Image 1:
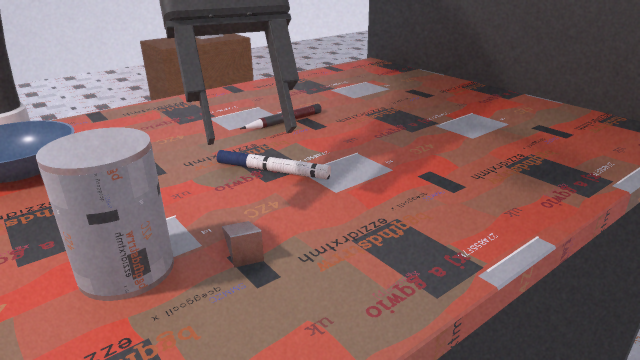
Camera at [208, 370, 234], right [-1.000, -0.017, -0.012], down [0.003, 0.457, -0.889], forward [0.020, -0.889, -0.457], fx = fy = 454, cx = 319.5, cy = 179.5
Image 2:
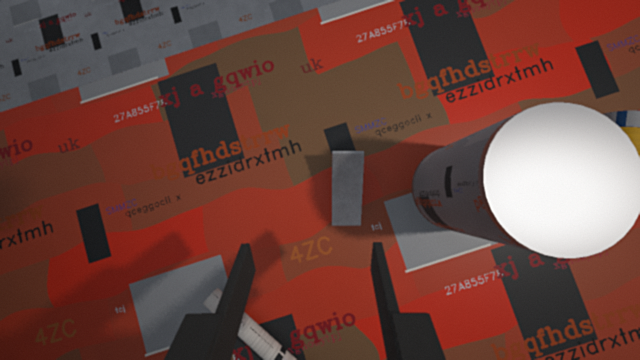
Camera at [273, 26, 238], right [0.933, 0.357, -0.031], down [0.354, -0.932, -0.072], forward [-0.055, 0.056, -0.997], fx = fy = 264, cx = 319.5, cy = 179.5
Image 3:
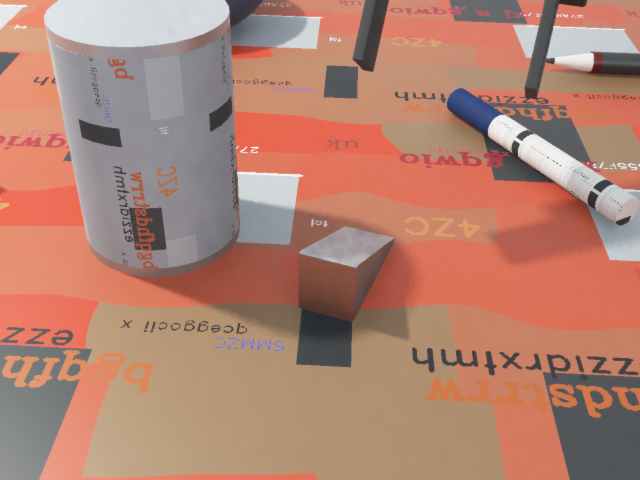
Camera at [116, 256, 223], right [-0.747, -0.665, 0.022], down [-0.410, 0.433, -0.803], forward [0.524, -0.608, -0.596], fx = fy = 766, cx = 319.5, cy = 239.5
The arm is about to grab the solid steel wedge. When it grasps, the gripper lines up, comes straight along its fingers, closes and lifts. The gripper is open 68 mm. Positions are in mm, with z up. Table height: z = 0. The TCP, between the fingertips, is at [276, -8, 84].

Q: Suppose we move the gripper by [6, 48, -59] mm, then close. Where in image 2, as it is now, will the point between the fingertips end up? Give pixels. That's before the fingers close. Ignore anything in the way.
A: [344, 187]

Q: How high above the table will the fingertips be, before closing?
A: 25 mm

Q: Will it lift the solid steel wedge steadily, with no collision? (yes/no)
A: no

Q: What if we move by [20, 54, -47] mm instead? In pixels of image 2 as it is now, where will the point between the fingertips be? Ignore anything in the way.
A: [366, 185]

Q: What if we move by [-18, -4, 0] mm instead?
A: [279, 251]

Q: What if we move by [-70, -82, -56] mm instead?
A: [195, 307]

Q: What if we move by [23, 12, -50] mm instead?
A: [349, 239]
